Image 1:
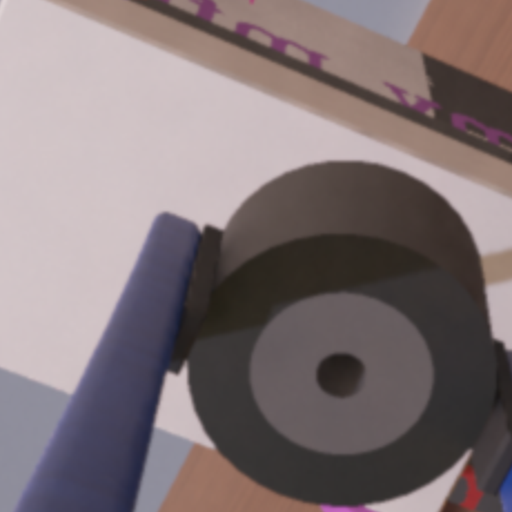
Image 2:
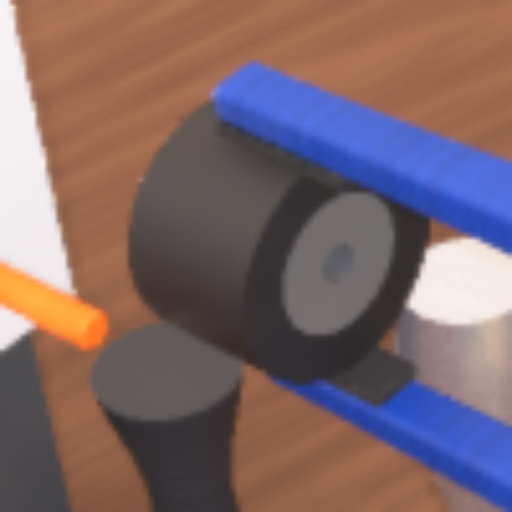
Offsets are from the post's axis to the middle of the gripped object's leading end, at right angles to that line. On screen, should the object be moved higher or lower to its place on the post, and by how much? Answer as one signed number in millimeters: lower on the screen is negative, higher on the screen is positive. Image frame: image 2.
-21.1 mm

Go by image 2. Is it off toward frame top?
Yes

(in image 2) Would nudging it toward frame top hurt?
Yes

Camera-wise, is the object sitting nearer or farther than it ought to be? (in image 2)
farther

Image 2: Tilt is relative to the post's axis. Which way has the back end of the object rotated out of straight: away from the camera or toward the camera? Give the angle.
Toward the camera, 2°

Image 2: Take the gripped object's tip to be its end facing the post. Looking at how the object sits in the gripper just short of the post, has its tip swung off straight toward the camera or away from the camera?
Its tip has swung 2° away from the camera.

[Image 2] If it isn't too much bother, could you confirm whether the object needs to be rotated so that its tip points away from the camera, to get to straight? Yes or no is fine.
No
